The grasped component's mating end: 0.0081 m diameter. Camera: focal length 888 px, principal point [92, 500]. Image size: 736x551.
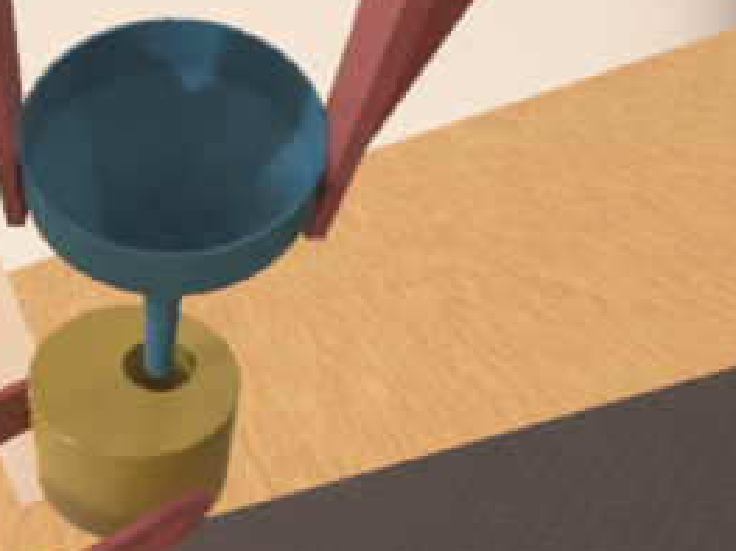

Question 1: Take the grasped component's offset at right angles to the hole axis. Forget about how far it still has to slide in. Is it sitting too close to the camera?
Yes

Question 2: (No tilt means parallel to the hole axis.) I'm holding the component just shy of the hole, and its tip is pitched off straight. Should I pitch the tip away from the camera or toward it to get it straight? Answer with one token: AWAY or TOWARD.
TOWARD

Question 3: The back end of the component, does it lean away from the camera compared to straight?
No
